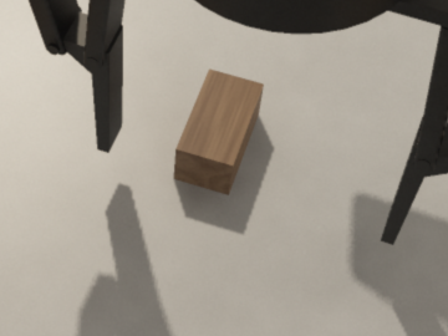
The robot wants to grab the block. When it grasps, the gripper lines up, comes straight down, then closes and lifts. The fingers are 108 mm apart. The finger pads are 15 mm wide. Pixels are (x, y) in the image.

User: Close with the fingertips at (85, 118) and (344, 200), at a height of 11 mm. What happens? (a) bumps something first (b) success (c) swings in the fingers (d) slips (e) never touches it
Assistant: b
